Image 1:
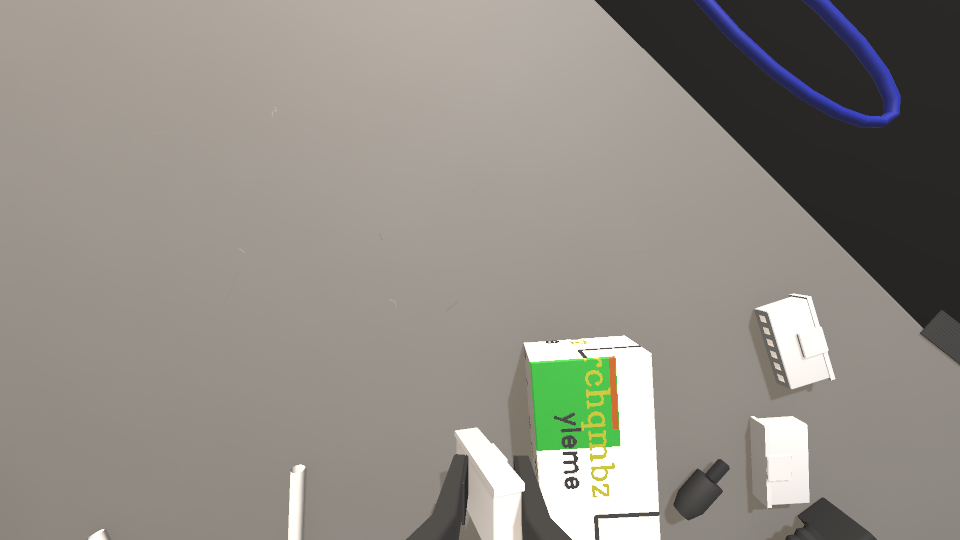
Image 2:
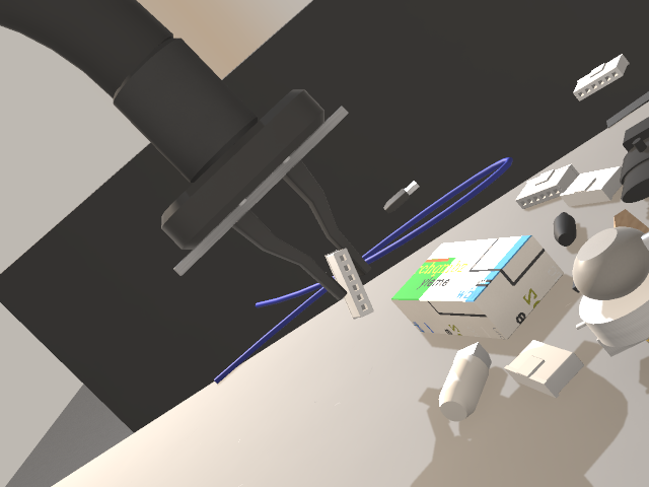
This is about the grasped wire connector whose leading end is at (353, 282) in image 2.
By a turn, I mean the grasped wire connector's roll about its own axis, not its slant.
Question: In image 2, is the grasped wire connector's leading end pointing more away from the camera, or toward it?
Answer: toward
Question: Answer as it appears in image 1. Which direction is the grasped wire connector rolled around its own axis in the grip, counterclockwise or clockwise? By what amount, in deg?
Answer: counterclockwise, 21 deg
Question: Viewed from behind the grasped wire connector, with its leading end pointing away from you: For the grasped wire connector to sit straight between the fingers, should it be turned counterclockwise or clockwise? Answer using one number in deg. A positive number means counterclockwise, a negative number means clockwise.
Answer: -21
